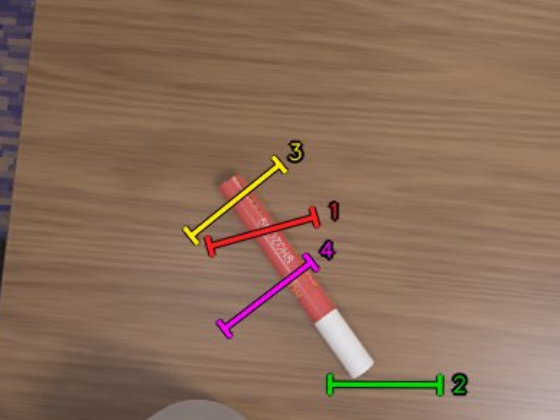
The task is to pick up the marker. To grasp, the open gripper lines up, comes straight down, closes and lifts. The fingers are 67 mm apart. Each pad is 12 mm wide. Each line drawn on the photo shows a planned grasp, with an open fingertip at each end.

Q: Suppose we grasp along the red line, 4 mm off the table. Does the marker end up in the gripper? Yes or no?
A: Yes
